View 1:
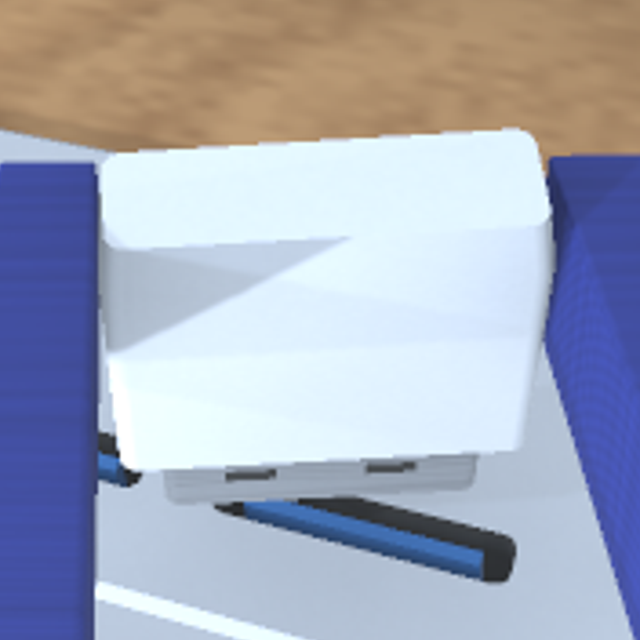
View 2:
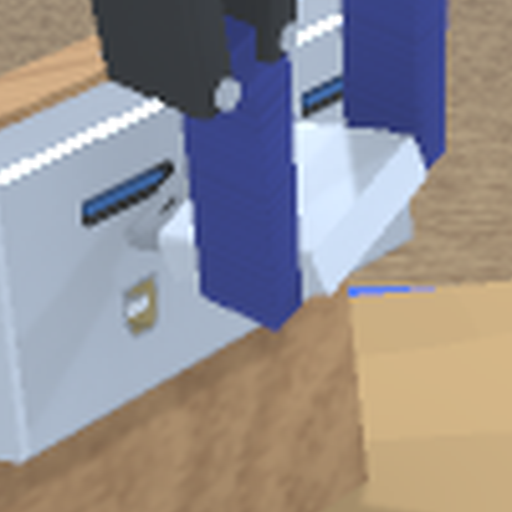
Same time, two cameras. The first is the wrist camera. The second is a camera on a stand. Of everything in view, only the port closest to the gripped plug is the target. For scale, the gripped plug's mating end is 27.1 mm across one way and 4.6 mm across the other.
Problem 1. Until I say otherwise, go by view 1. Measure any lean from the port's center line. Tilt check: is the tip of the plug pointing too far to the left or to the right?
left
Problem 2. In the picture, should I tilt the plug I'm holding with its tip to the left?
No
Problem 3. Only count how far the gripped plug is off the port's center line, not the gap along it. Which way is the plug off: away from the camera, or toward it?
away
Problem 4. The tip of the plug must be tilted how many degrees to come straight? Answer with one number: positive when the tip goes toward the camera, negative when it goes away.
+2°
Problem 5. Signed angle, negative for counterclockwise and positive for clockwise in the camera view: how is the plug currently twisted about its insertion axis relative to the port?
-22°
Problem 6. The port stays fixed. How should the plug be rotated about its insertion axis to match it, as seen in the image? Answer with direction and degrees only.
clockwise 22 degrees
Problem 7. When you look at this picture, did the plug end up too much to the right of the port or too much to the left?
left
